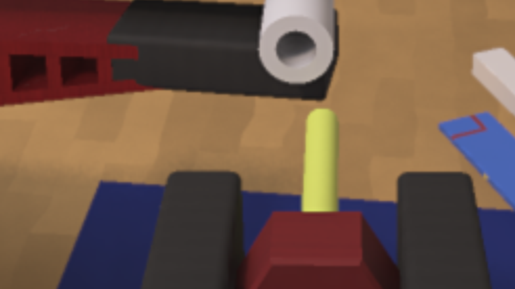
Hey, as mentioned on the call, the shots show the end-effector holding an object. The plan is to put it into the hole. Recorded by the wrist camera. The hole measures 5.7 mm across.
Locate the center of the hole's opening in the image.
(296, 49)

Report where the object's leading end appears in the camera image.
(322, 122)

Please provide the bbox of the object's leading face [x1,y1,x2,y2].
[306, 108, 338, 136]

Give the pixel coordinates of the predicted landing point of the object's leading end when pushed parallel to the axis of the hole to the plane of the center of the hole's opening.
(322, 122)

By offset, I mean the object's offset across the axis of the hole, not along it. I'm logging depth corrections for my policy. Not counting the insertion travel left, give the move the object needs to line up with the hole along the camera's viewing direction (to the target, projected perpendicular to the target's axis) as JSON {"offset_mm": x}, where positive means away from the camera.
{"offset_mm": -11}

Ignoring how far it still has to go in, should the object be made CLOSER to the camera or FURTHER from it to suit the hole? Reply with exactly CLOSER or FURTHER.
CLOSER
